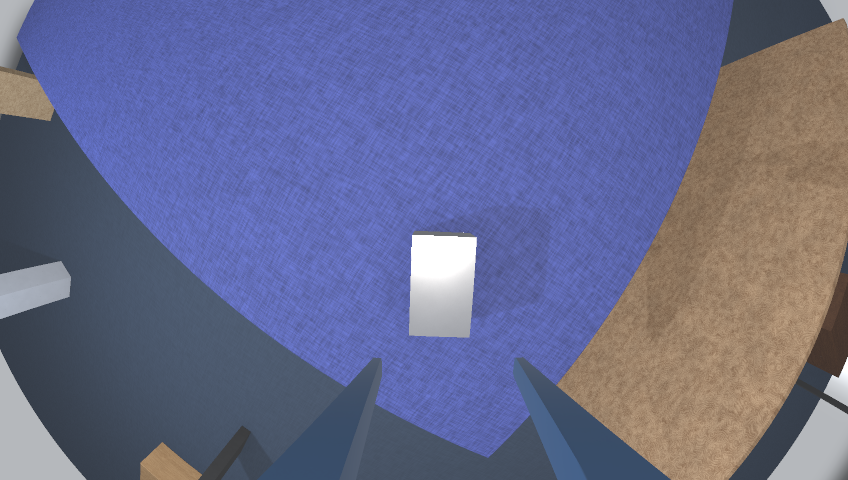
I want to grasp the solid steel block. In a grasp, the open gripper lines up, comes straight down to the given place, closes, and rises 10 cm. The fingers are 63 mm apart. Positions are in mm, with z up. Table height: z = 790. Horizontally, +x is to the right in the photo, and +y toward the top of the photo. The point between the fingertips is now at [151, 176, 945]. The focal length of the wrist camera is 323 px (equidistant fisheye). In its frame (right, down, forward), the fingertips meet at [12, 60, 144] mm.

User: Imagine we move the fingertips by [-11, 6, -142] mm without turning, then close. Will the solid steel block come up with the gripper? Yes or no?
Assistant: No

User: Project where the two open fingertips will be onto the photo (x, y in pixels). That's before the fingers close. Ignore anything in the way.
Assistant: [392, 282] and [463, 283]

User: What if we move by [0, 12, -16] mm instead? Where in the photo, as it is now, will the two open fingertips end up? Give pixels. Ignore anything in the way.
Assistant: [385, 330] and [508, 331]

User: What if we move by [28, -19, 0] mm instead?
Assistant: [439, 399] and [560, 392]

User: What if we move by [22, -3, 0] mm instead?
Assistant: [428, 372] and [554, 367]
